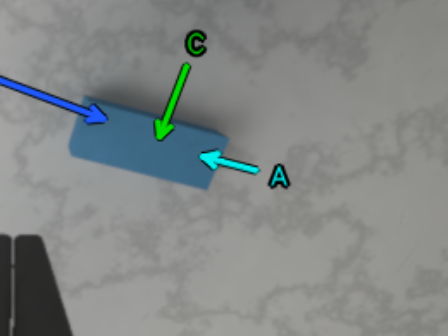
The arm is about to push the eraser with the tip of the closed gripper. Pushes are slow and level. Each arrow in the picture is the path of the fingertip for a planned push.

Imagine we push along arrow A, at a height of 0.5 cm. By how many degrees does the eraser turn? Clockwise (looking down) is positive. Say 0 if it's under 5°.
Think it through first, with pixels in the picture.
The push goes from (255, 170) to (203, 156).
In the picture, it goes mostly left.
The center of mass is at (145, 142).
The push's line passes through the center of mass.
Pushing left, through the center of mass, slides it with almost no turn.
Answer: 0
